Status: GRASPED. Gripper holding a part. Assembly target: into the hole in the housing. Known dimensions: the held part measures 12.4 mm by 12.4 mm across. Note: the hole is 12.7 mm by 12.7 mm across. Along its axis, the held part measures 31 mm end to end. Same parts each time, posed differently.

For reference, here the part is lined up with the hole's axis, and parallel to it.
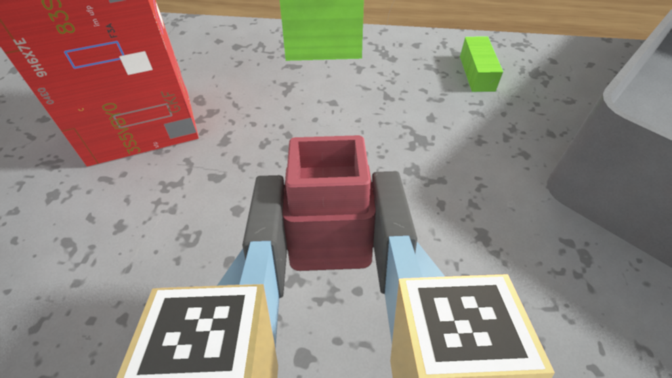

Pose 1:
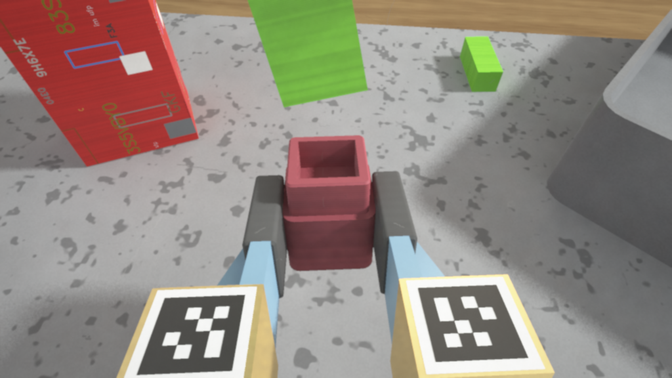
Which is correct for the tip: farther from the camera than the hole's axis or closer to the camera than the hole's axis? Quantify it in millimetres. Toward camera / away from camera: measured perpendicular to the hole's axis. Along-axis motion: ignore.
closer, 10.9 mm

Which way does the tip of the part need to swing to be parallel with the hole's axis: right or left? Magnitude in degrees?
left, 11°
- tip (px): [324, 78]
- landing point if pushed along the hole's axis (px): [328, 193]
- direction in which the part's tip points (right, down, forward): [0.20, 0.73, 0.65]

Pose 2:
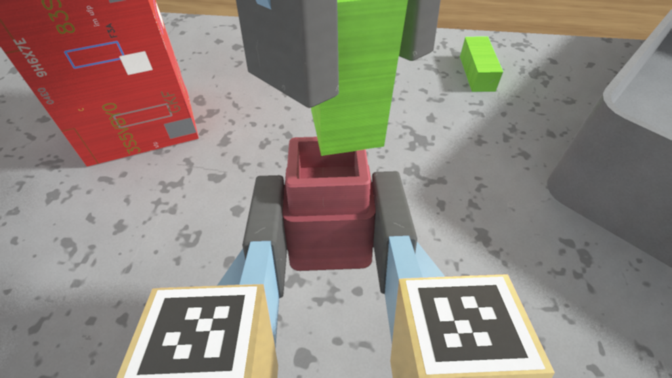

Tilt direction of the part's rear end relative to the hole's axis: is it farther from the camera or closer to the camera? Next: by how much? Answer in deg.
closer, 12°

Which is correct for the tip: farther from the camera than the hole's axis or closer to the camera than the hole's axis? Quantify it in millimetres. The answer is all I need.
farther, 0.1 mm

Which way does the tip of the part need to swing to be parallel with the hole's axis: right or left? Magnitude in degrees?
right, 1°

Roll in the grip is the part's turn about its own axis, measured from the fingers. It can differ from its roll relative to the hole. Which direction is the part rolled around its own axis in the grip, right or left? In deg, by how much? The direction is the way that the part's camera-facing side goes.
left, 30°
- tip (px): [346, 128]
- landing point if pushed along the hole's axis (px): [346, 157]
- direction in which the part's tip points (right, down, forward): [-0.02, 0.59, 0.80]

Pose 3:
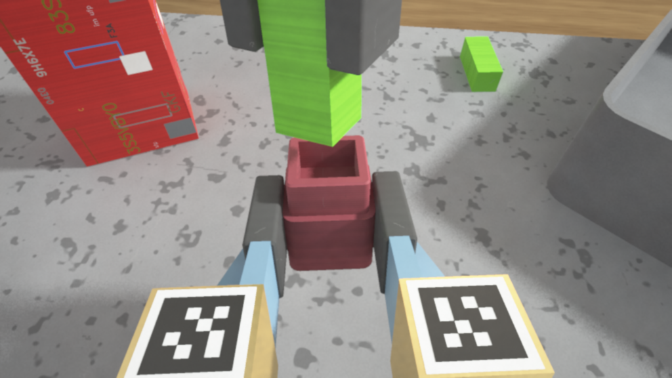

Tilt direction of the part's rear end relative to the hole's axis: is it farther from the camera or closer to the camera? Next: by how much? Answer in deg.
farther, 6°

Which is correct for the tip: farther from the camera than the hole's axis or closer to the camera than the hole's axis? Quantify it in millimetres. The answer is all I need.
closer, 0.8 mm

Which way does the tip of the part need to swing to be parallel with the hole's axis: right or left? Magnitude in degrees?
left, 1°
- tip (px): [319, 125]
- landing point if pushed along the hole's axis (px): [321, 160]
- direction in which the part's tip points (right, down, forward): [0.03, 0.81, 0.59]
